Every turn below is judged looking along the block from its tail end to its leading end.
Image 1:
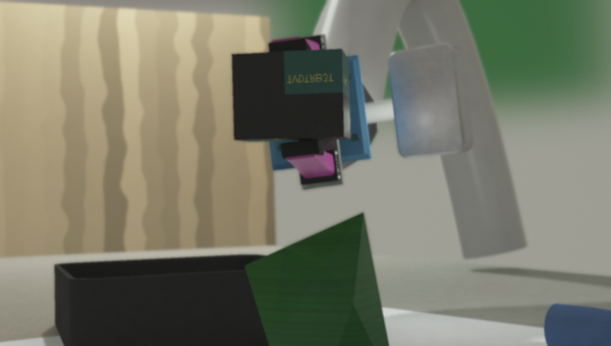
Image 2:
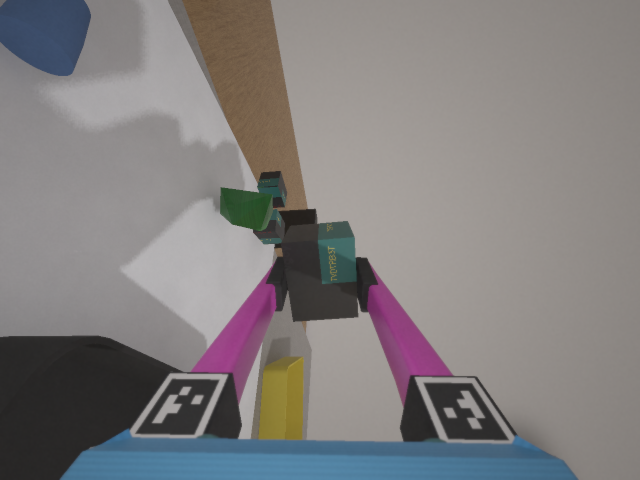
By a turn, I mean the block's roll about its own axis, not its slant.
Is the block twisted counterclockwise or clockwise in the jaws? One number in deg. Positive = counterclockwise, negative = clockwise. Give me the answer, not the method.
6

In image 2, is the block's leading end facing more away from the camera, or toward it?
away
